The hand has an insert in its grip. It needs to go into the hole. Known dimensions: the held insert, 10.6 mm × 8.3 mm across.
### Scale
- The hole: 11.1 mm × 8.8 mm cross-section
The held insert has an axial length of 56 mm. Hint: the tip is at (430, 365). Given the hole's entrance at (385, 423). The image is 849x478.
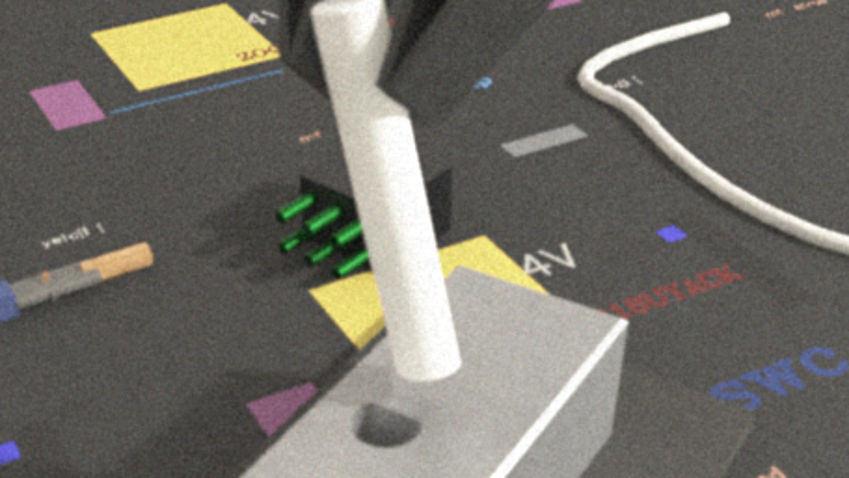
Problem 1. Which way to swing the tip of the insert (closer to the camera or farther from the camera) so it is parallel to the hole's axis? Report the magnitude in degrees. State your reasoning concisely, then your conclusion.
If it were straight, the insert would be seen about 51° from end-on
It's seen about 62° from end-on
Its back end leans 62 - 51 = 11° farther from the camera, so its tip points closer to the camera
=> 11° farther
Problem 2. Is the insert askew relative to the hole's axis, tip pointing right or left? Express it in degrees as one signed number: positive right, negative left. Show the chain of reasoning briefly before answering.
Tip at (430, 365)
50 mm back along its center line: (359, 46)
If it were straight, that would be at (437, 61)
The difference has a component of 78.7 px left
At about 7.58 px/mm, that's 78.7 / 7.58 = 10.4 mm
Its back end leans asin(10.4 / 50) = 12° that way, so its tip points right
=> 12
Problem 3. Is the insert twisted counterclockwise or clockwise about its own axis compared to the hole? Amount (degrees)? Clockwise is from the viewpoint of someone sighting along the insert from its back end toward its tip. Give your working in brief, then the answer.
Across its tip, its midline runs from (410, 374) to (451, 356)
Matched to the hole, that would run from (418, 377) to (442, 354)
So it's rolled about 31° clockwise
=> 31° clockwise
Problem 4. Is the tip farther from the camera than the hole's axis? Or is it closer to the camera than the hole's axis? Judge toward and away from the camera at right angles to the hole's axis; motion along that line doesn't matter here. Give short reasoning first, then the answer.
Tip at (430, 365), hole at (385, 423)
Gap along the axis ≈ 5.1 mm
Pushed straight in, it lands at (430, 390)
Its miss has a component of 33.6 px farther from the camera
Scale that way ≈ 4.16 px/mm
Offset = 33.6 / 4.16 = 8.1 mm
=> Farther
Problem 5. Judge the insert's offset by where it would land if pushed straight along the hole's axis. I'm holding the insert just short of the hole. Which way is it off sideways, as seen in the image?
Right.
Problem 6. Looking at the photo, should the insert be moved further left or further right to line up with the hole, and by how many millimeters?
Further left, 6.8 mm
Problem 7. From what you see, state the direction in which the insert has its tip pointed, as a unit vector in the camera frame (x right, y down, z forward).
[0.23, 0.84, 0.49]
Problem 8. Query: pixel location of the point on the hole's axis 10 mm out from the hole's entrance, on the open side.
(385, 373)
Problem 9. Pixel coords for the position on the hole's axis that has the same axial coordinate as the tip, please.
(385, 398)
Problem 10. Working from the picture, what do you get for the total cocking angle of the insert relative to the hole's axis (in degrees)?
16
